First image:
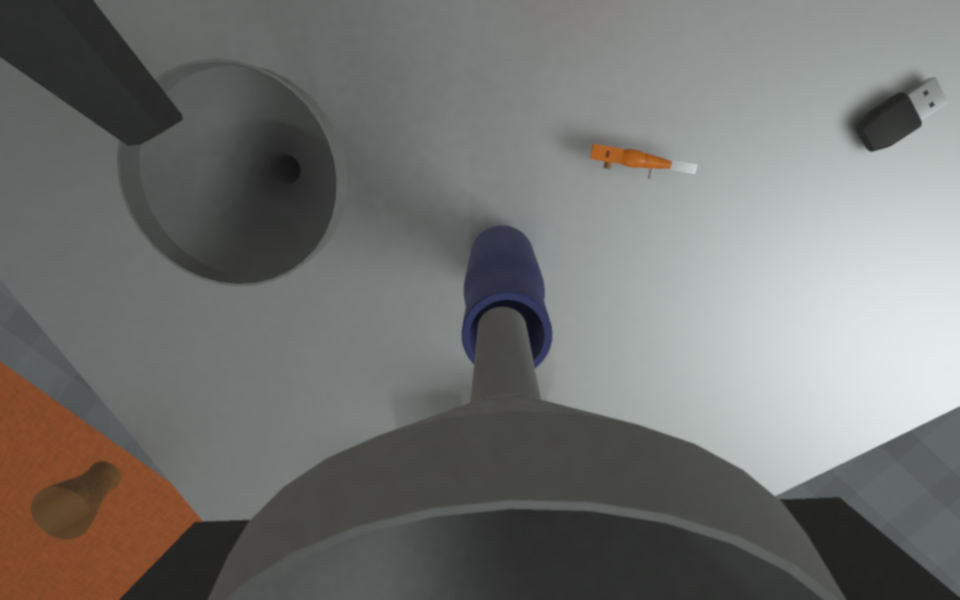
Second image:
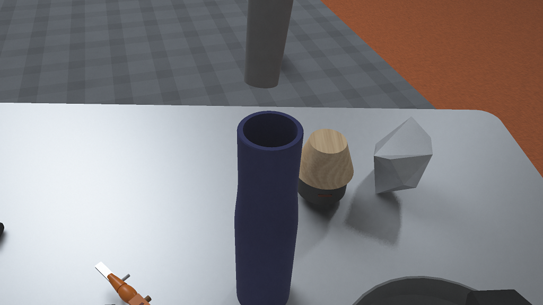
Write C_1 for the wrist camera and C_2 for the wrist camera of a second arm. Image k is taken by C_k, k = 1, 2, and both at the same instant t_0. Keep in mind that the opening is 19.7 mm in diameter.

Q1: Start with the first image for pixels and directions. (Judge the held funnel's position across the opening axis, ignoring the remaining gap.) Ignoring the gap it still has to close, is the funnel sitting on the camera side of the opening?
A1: Yes
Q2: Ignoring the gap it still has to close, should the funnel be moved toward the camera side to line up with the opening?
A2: No
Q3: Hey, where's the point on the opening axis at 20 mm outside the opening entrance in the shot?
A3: [508, 364]
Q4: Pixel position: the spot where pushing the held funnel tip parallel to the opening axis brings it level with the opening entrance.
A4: [500, 297]
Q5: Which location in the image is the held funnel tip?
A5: [501, 328]
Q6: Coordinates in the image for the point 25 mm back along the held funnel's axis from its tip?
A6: [505, 397]
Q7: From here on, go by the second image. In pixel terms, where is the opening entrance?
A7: [270, 129]
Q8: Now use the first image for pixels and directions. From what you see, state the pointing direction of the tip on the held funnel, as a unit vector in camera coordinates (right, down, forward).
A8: [0.01, -0.45, 0.89]
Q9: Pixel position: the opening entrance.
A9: [506, 336]
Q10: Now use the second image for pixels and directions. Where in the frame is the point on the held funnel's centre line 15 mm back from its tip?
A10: [266, 31]
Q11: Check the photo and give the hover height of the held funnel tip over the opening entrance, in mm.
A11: 25.7
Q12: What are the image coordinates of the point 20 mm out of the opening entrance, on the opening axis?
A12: [272, 81]
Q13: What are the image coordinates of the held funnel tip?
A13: [260, 81]
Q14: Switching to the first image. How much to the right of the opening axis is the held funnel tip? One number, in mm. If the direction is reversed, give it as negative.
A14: -1.1
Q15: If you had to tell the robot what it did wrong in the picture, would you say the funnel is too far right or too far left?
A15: I'd say it's too far left.
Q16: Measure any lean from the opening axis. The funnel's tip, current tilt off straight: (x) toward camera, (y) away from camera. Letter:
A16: x
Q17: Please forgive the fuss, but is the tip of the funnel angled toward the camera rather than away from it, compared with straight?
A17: Yes
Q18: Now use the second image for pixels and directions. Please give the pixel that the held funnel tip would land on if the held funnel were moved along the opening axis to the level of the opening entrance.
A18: [259, 147]
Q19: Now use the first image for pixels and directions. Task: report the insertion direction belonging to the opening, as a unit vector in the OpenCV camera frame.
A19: [0.02, -0.26, 0.96]
